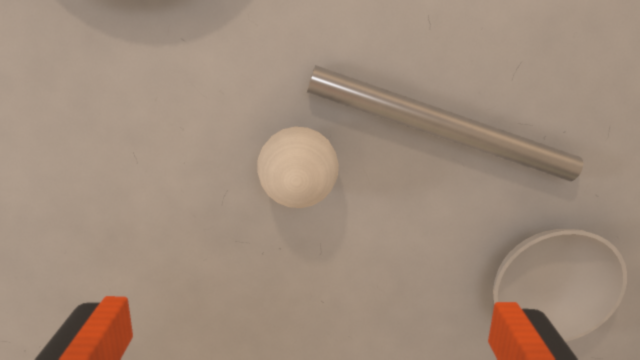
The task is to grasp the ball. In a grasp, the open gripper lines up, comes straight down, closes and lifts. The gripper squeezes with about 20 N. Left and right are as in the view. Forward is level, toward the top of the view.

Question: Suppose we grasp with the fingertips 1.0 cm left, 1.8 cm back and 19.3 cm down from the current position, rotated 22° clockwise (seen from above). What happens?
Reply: It's held firmly, and lifts cleanly.
